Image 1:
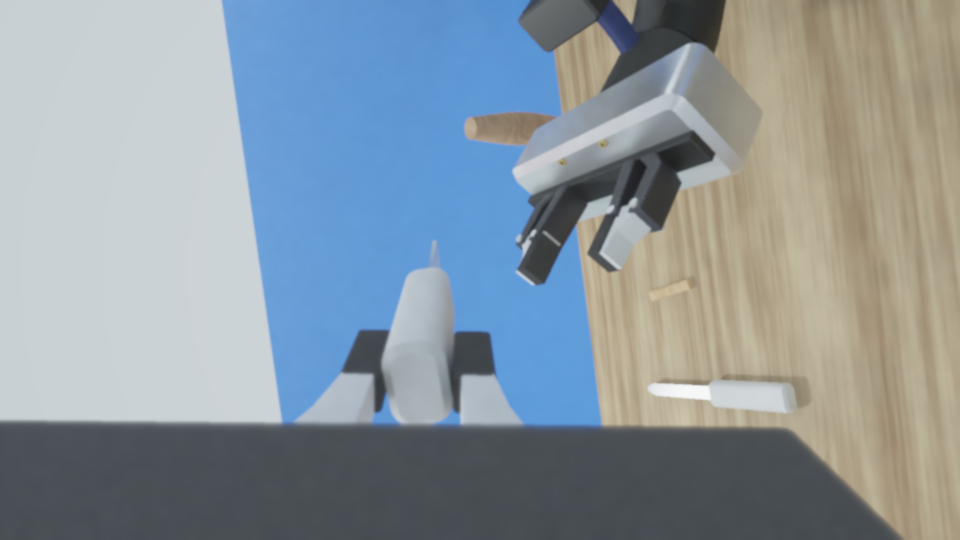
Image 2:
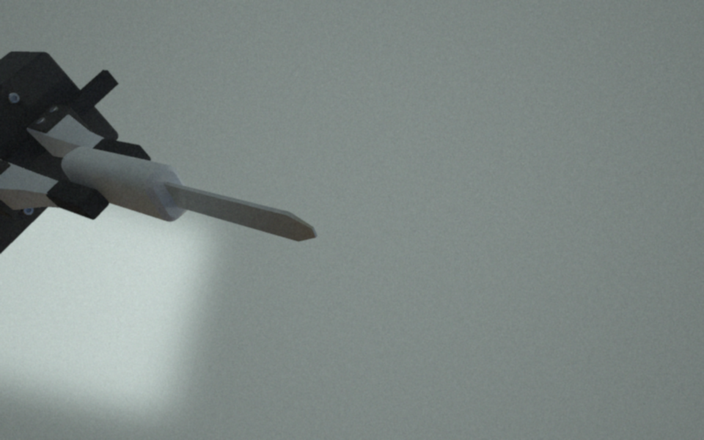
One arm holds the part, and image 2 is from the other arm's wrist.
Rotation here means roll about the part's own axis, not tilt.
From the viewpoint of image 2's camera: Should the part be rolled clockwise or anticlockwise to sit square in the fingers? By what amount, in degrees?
10° anticlockwise

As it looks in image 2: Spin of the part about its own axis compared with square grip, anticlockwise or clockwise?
Clockwise

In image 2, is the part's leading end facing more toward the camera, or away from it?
Toward
